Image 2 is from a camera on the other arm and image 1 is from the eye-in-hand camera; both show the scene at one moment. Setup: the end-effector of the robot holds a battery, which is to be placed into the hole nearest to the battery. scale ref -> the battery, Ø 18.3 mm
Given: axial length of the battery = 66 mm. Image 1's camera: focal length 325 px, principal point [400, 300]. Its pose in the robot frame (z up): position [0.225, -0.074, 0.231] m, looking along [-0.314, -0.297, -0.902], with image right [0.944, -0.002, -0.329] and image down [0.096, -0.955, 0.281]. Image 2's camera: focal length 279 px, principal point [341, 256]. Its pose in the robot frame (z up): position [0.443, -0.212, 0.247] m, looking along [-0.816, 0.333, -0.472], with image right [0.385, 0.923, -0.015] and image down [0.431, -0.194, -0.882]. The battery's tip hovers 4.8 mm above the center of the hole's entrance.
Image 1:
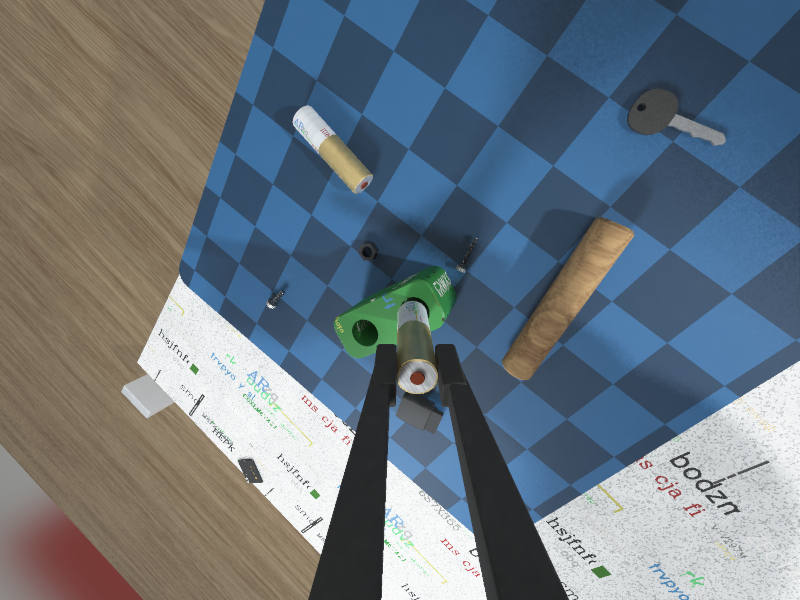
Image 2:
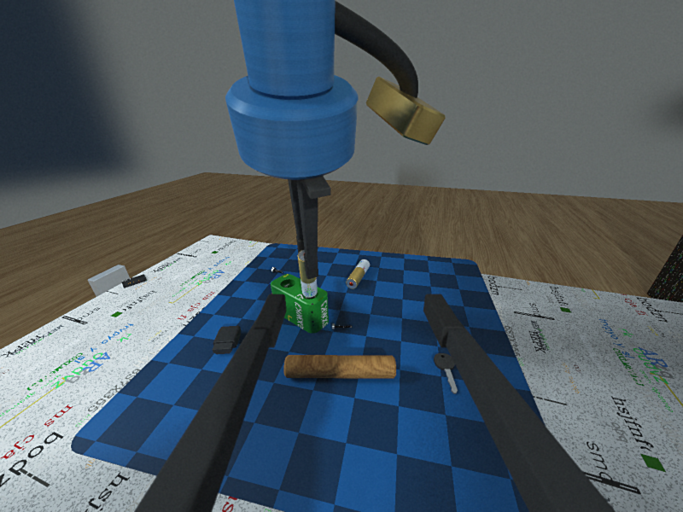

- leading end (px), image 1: [412, 314]
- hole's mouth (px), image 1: [414, 312]
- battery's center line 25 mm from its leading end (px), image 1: [413, 333]
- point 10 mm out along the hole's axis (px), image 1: [409, 317]
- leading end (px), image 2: [309, 291]
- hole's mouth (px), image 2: [310, 294]
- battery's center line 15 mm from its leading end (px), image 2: [309, 283]
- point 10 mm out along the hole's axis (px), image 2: [309, 287]
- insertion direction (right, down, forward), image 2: [0.01, 0.88, 0.47]
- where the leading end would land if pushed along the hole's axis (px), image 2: [310, 294]
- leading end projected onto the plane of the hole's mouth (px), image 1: [414, 312]
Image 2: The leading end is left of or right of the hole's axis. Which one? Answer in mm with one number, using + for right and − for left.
0.0
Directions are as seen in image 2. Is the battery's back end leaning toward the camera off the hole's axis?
yes
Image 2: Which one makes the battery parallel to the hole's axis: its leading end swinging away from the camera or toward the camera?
toward
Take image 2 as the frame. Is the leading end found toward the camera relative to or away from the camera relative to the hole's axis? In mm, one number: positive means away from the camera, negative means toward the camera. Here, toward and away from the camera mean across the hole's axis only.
0.0
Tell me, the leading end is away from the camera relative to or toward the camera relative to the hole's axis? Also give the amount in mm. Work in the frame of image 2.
0.0 mm
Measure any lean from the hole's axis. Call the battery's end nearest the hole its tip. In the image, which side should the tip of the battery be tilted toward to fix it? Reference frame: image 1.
Right
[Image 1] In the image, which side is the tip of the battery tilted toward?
Left
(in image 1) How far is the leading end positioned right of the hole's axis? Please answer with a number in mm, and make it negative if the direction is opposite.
0.0
